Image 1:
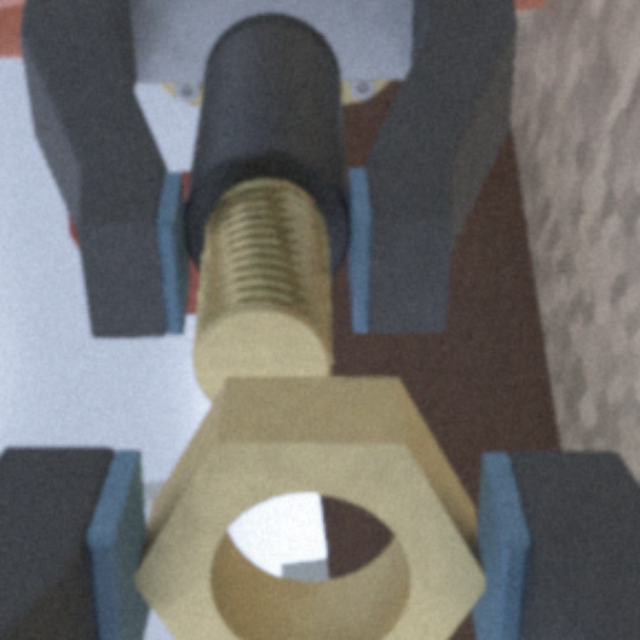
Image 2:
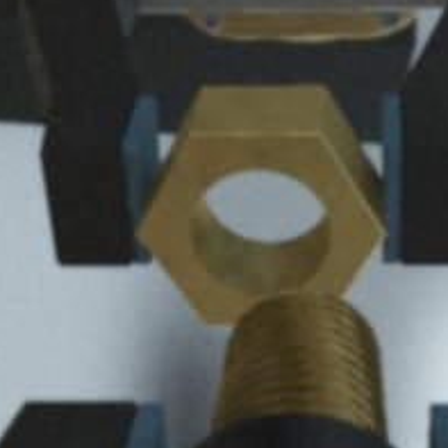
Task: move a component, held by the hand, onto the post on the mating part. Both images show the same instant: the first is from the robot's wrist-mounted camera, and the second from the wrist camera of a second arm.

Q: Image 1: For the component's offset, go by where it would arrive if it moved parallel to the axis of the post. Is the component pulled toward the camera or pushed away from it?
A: pulled
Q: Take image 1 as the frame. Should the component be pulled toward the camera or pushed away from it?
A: pushed
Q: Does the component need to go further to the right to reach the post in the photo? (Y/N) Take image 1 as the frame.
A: N
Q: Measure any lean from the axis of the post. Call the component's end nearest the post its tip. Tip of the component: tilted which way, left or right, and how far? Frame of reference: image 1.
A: 2° to the right
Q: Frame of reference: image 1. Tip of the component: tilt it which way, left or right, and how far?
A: 2° to the left
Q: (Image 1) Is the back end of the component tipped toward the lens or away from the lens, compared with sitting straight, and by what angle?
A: Toward the lens, 9°
